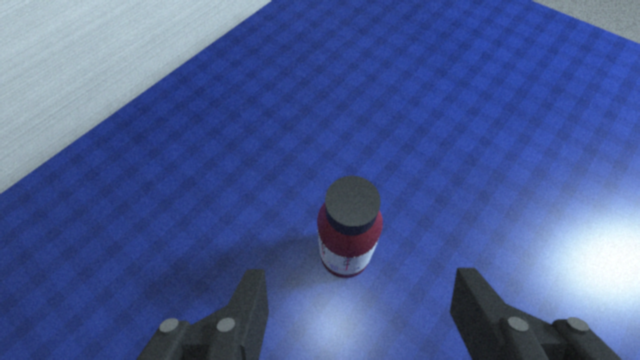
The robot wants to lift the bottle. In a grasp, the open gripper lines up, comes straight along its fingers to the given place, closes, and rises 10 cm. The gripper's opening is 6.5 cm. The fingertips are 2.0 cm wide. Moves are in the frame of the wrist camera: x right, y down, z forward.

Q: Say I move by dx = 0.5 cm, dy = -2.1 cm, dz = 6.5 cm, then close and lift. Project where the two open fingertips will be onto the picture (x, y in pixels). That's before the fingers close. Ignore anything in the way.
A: [296, 213] and [414, 212]

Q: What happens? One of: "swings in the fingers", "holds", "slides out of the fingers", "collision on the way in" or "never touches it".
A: holds
